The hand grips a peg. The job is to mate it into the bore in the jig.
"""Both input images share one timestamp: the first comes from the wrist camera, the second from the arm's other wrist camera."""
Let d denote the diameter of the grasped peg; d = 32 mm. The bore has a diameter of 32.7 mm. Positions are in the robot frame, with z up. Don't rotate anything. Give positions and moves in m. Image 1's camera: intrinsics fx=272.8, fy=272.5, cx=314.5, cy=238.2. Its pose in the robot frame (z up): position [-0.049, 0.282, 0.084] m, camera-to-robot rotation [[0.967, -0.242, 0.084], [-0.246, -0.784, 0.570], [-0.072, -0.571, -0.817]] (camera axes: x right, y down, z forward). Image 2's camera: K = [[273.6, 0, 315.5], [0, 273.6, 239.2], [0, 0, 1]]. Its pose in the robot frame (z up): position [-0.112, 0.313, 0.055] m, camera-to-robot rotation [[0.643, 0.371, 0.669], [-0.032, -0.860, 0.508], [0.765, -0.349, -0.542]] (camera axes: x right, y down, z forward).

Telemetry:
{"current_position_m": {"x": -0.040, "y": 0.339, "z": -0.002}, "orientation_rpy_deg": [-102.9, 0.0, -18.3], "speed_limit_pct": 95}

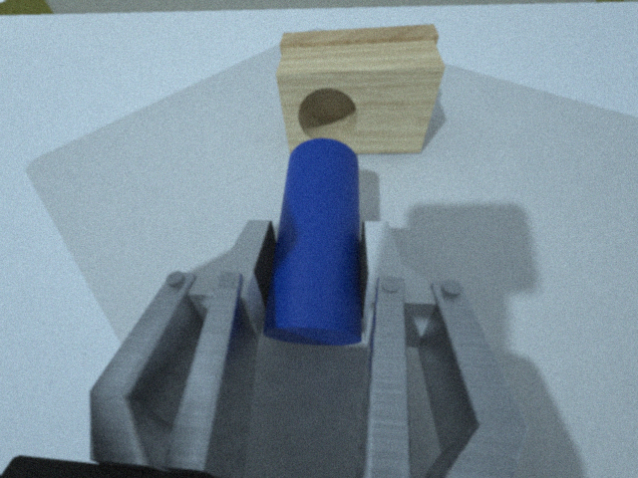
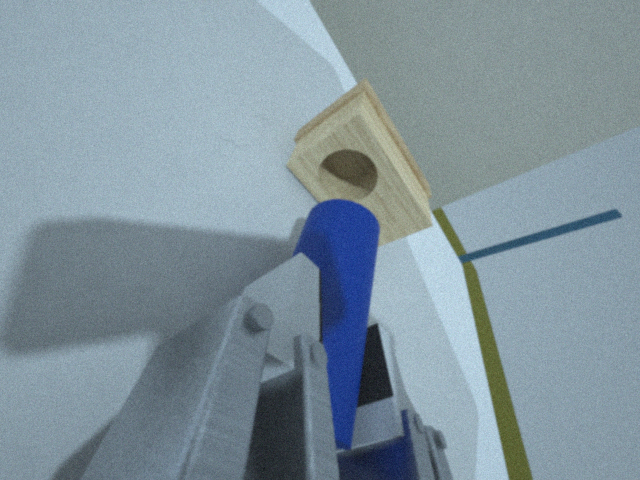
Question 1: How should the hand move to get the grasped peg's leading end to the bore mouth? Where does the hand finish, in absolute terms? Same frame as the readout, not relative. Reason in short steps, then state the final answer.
Now at {"x": -0.040, "y": 0.339, "z": -0.002}
Move by {"x": 0.013, "y": 0.040, "z": -0.002}
x: -0.040 + 0.013 = -0.027
y: 0.339 + 0.040 = 0.379
z: -0.002 - 0.002 = -0.004
Final answer: {"x": -0.027, "y": 0.379, "z": -0.004}
